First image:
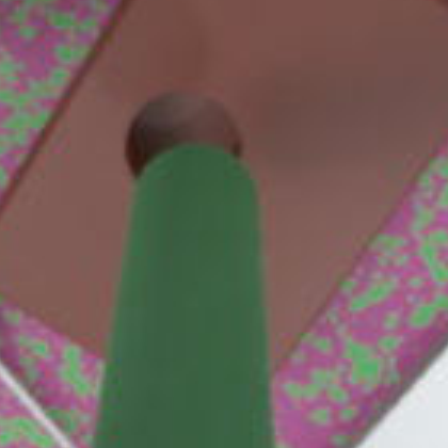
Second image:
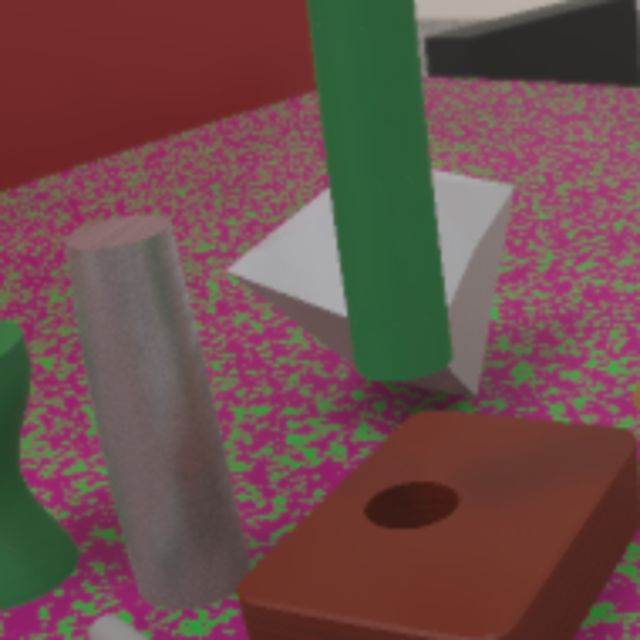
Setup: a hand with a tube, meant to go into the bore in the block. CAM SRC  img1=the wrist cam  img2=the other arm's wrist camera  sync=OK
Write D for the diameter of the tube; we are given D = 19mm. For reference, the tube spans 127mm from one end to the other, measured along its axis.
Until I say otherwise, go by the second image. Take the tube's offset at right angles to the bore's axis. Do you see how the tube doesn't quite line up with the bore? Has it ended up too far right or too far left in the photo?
It's ended up too far right.

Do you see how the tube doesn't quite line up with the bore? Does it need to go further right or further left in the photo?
It needs to go further left.

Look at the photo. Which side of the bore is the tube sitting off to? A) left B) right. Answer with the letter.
B
